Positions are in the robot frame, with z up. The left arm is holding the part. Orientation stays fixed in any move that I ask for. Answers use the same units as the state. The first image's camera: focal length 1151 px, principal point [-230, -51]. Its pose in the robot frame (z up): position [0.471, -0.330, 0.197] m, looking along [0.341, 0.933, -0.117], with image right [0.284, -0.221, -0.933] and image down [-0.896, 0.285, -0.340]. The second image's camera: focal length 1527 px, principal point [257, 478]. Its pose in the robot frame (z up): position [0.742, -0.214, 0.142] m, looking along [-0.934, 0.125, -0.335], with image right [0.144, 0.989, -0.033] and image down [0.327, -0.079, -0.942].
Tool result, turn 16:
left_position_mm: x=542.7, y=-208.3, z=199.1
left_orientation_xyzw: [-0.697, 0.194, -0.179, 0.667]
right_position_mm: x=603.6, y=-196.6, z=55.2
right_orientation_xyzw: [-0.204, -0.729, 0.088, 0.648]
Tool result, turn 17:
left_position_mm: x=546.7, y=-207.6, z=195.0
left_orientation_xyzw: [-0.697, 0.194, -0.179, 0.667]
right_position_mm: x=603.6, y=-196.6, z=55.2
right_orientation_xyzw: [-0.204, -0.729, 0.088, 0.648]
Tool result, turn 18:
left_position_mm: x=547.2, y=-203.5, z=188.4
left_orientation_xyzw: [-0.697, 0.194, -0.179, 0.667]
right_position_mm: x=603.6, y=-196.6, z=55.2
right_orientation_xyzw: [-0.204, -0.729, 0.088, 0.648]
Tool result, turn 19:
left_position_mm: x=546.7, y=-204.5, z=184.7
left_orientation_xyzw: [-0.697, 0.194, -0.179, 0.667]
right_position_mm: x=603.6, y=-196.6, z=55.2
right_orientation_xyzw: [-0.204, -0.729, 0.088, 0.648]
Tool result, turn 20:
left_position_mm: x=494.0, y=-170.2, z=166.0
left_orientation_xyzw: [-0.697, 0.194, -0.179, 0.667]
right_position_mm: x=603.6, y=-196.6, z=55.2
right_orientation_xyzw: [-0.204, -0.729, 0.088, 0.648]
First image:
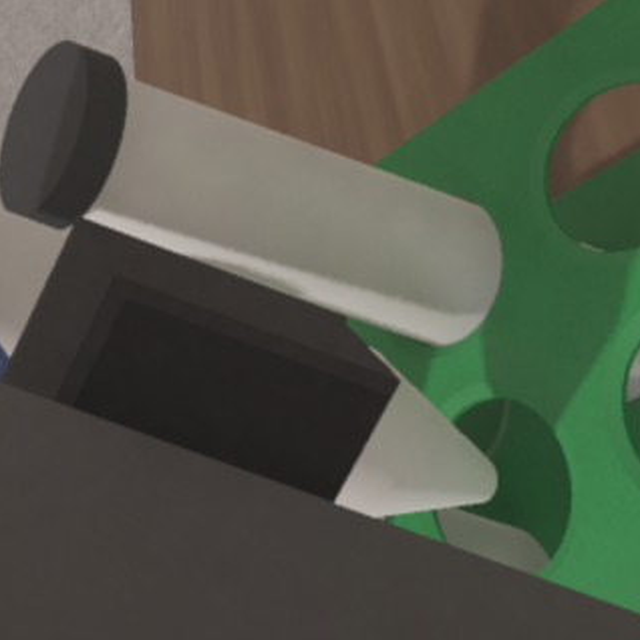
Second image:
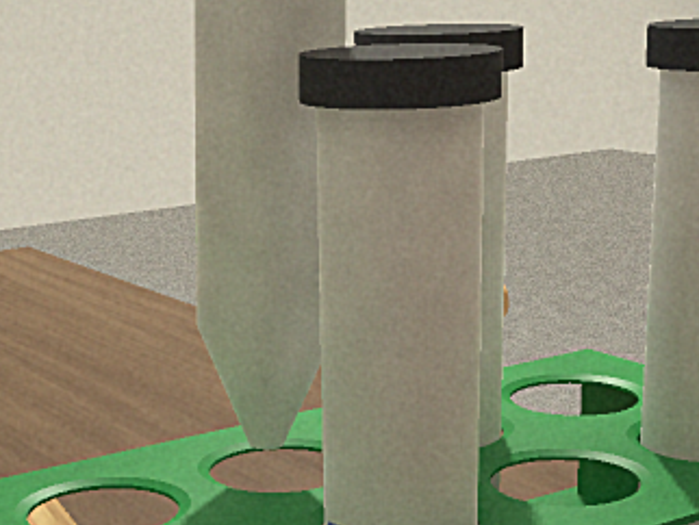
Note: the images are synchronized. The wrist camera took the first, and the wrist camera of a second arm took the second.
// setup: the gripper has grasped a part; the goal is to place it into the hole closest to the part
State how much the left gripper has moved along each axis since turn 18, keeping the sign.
x=-53.2, y=33.3, z=-22.4
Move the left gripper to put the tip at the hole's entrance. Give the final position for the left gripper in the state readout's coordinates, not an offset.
x=494.0, y=-167.9, z=162.0
